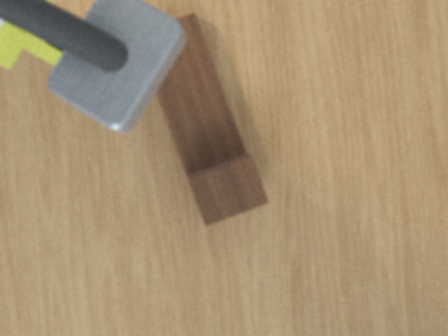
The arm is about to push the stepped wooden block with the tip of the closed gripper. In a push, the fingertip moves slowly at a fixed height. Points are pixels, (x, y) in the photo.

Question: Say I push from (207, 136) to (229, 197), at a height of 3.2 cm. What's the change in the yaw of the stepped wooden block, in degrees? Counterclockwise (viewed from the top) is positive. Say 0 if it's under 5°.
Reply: 0
